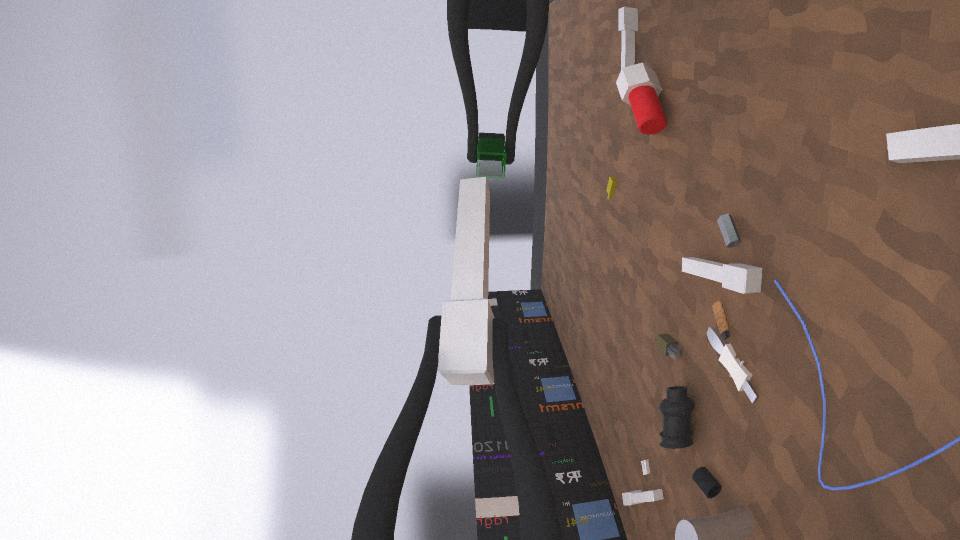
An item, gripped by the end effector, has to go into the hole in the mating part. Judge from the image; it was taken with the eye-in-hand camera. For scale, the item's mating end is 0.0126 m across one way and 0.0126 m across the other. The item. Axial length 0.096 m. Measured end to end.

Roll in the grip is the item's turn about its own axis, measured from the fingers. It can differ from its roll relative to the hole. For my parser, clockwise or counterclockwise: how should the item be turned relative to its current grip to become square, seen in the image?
clockwise
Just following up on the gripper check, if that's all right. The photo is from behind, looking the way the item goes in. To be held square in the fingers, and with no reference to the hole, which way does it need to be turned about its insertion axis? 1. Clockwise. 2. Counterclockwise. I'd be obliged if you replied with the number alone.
1
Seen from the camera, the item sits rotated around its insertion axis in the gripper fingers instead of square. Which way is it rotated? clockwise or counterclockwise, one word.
counterclockwise
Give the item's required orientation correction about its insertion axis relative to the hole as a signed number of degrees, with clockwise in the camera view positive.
12°
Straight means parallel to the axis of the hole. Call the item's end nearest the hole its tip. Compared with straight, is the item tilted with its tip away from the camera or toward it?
It's tilted with its tip toward the camera.
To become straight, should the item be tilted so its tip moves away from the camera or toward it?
It should be tilted so its tip moves away from the camera.
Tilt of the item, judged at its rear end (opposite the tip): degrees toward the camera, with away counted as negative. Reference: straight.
-18°
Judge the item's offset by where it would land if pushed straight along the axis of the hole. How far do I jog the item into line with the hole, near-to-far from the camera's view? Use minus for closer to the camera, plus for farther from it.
-1.2 mm
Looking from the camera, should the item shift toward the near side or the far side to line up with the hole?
Near side
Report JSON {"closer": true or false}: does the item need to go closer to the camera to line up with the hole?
{"closer": true}
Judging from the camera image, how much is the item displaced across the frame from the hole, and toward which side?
7.8 mm toward the left
